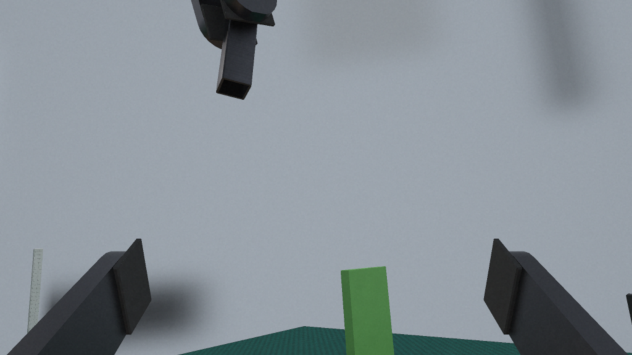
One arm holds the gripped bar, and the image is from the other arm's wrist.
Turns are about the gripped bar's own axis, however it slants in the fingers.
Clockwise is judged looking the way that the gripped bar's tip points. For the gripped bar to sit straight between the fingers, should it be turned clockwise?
No
